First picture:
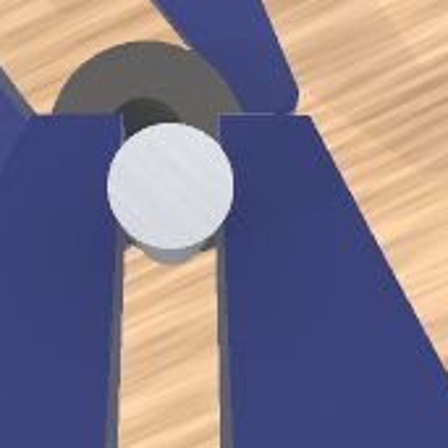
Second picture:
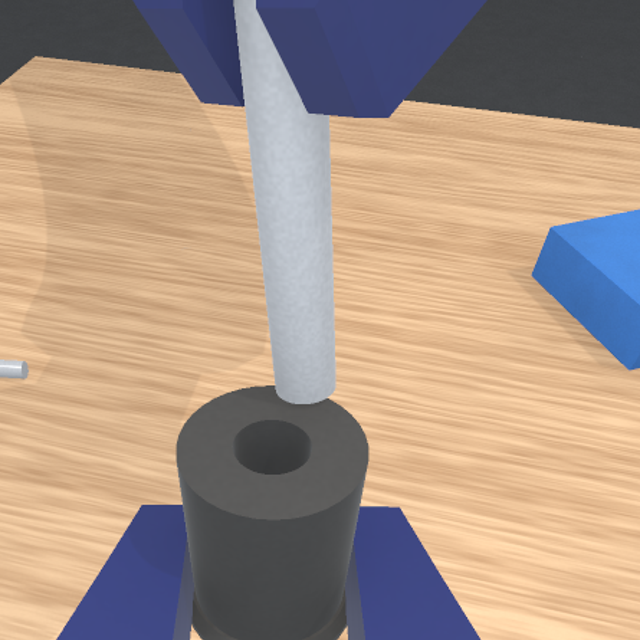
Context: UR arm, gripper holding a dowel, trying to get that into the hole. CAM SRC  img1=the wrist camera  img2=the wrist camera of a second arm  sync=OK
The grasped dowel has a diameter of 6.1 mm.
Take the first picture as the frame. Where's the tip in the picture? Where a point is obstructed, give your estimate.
(170, 231)

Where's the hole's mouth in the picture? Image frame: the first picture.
(144, 137)

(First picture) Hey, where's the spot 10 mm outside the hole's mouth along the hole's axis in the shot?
(125, 124)

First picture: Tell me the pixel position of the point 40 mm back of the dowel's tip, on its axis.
(170, 197)

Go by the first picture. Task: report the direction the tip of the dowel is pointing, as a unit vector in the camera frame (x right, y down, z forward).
[-0.01, 0.13, 0.99]

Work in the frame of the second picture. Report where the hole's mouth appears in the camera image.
(272, 446)

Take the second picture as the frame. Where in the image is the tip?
(305, 386)

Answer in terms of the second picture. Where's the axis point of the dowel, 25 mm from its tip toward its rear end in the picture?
(286, 93)

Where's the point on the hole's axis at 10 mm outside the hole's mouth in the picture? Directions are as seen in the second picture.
(274, 355)

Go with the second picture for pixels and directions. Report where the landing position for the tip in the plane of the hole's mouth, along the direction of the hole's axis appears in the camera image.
(305, 390)

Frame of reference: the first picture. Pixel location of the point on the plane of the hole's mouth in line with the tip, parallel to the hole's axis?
(171, 231)

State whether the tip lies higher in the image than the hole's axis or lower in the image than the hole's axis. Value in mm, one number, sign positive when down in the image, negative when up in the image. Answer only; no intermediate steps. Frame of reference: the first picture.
8.6

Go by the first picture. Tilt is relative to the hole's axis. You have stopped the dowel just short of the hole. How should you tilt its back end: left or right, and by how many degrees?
Left, 7°

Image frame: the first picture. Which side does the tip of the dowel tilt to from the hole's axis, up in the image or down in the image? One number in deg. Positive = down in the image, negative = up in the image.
1

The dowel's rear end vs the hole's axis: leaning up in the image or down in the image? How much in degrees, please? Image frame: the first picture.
Up, 1°

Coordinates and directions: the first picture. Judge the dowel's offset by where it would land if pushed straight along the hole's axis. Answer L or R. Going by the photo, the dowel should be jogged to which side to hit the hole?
L

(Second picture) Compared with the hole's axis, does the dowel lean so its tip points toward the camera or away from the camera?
Toward

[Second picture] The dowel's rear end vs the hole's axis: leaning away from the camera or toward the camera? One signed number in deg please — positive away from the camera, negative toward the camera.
4
